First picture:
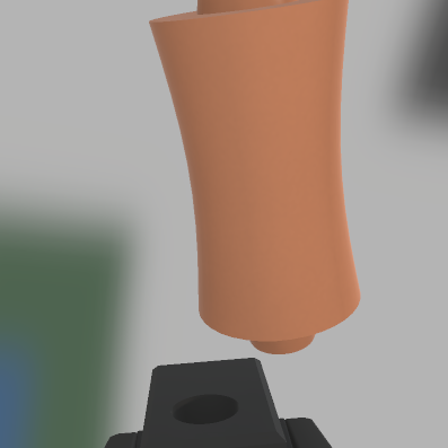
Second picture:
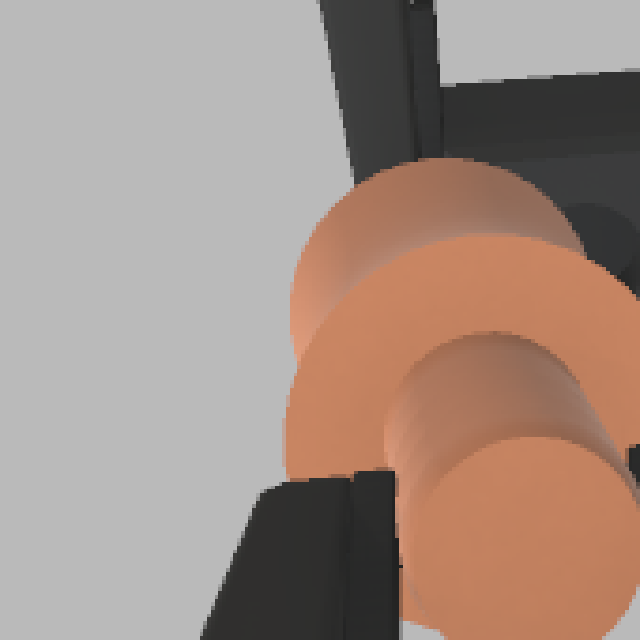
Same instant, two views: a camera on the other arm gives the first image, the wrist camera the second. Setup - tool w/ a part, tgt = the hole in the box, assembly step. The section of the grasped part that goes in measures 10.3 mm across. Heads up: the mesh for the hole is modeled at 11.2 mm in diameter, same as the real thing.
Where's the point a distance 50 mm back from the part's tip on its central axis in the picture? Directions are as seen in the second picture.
(492, 448)

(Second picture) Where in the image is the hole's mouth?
(584, 262)

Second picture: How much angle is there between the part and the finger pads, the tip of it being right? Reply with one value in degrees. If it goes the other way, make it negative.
-5

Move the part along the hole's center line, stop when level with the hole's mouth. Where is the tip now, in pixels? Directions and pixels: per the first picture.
(285, 410)

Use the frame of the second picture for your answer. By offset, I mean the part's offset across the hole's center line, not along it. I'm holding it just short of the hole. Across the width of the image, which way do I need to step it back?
To the right.

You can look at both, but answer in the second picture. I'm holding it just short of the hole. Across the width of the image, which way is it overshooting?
To the left.

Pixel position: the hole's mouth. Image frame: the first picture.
(205, 408)

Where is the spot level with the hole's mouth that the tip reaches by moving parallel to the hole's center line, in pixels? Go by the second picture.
(437, 238)

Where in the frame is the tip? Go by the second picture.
(438, 294)

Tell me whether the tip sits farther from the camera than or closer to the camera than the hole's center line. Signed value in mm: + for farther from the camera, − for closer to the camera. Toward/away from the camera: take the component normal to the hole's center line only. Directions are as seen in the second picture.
-3.8

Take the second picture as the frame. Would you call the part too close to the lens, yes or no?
Yes

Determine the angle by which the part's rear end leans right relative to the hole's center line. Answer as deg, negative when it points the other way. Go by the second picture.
5

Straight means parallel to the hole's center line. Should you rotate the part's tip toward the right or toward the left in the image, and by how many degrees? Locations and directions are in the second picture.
Toward the right, 5°

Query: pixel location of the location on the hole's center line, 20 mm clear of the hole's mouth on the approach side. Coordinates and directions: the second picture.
(601, 358)

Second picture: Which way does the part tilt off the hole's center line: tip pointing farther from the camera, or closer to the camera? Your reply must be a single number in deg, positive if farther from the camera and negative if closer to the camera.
13

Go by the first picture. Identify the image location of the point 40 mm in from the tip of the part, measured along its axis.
(253, 66)

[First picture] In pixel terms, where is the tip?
(282, 336)

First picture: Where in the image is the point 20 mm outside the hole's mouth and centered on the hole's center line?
(195, 290)

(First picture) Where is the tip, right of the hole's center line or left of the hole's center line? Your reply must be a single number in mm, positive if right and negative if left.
13.0
